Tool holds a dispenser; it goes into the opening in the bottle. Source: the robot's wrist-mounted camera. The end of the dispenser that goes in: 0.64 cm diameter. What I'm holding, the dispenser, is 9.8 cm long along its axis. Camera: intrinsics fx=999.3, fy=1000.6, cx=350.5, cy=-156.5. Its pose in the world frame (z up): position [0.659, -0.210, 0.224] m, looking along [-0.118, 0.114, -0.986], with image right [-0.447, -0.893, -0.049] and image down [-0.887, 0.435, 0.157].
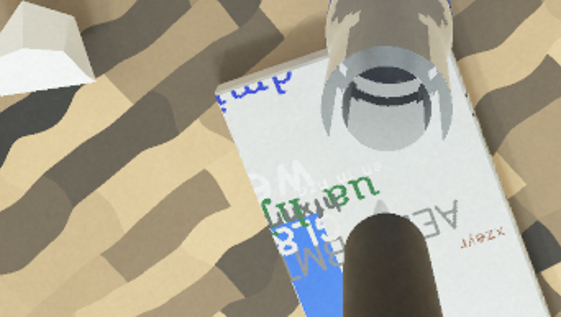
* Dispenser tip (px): (380, 203)
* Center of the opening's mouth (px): (386, 109)
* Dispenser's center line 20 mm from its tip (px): (385, 254)
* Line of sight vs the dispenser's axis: 18°
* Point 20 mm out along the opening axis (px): (384, 171)
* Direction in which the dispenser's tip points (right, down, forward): [-0.01, 0.03, 1.00]
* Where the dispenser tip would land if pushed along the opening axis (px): (381, 178)
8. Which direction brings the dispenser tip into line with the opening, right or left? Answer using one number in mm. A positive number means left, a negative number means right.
-0.4
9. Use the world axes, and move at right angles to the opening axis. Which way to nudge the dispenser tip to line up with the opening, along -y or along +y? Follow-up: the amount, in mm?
5.8 mm -y
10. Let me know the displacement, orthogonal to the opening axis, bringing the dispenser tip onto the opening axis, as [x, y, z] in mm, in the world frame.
[9.9, -5.8, 0.0]
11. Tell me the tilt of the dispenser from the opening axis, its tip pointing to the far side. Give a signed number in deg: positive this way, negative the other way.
11
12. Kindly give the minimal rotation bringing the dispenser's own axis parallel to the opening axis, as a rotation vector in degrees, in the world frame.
[-8, -8, 0]
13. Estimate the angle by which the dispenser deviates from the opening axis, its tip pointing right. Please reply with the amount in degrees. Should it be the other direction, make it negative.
-3
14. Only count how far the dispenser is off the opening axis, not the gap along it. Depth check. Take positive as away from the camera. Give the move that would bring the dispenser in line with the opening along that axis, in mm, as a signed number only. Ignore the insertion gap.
-11.5
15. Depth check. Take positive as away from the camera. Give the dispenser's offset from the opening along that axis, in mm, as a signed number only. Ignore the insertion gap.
+11.5
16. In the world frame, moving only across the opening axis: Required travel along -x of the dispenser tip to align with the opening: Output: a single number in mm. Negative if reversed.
-9.9
